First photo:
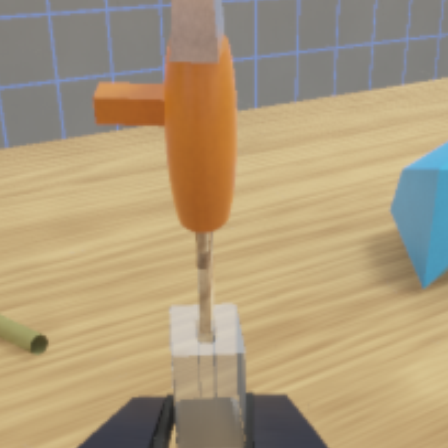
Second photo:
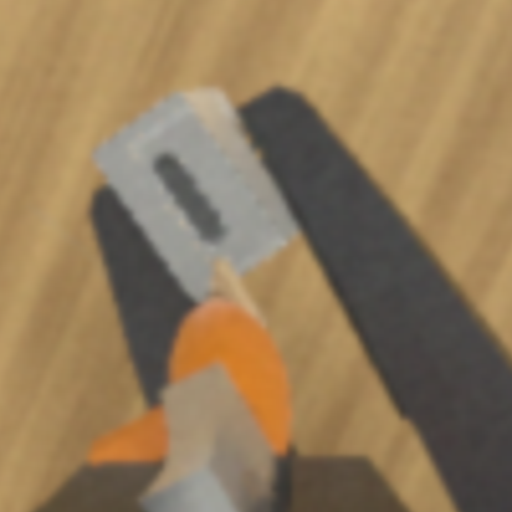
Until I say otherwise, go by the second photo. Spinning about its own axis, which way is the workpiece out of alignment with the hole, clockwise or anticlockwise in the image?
It's out clockwise.

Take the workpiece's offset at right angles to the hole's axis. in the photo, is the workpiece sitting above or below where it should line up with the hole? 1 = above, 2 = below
2

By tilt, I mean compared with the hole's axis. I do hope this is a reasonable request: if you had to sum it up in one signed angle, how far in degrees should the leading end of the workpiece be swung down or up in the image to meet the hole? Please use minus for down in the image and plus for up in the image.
-10°

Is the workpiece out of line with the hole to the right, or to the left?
right

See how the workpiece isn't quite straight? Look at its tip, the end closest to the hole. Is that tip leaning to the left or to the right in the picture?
Left

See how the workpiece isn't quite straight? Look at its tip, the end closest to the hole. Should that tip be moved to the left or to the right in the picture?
Right

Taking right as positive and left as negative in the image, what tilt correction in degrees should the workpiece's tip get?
7°
